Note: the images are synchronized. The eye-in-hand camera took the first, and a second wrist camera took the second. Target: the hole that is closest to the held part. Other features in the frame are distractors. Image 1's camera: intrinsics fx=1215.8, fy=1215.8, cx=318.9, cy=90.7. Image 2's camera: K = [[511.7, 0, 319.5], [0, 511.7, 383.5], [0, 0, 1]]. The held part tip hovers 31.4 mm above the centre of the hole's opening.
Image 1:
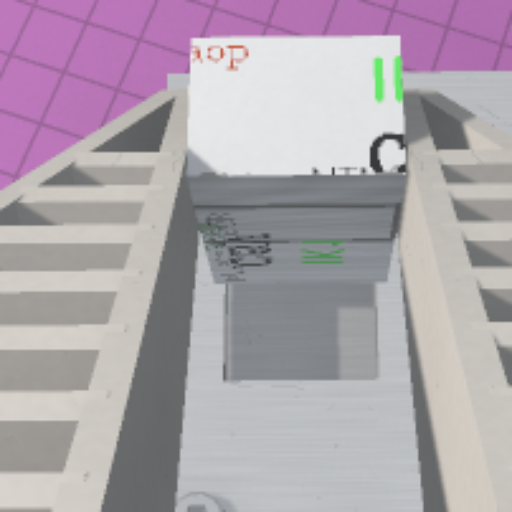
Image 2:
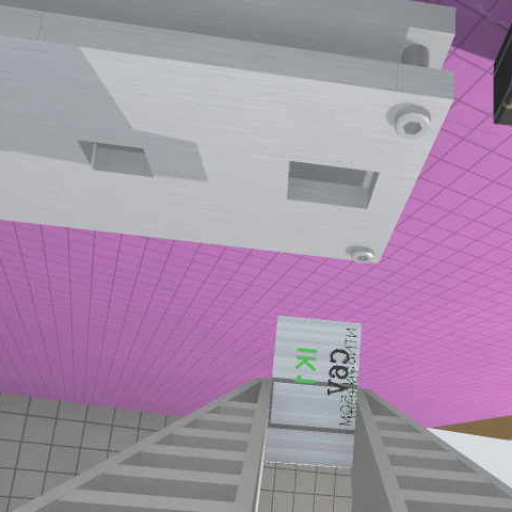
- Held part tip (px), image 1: [300, 224]
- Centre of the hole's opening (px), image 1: [301, 322]
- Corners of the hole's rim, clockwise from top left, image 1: [225, 267], [375, 266], [379, 379], [223, 381]
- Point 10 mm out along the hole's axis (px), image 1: [300, 305]
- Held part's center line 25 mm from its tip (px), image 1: [296, 124]
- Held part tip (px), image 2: [317, 327]
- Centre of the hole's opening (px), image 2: [330, 186]
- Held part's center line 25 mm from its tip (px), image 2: [308, 445]
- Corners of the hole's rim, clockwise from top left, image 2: [288, 160], [379, 172], [367, 209], [286, 199]
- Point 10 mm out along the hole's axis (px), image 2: [327, 227]
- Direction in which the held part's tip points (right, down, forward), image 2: [0.08, -0.98, 0.16]
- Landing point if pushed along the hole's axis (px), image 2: [328, 196]
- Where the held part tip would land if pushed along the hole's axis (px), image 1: [301, 293]
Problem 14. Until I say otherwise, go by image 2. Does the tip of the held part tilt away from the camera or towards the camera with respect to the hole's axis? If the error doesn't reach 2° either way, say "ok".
Towards
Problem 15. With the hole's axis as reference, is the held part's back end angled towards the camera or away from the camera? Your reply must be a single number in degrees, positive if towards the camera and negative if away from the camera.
-3
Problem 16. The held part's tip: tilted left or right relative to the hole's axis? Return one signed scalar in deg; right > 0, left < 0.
0
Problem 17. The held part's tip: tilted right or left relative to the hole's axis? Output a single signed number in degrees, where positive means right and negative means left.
0
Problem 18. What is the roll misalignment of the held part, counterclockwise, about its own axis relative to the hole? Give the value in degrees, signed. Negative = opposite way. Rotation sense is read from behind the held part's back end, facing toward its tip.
0
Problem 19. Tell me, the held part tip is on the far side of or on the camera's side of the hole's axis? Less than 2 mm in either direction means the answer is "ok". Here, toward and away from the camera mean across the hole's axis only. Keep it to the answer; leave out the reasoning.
Far side
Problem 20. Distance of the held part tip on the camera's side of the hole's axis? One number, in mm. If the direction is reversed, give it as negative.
-3.7
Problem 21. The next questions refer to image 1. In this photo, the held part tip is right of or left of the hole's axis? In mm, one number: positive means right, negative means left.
0.0
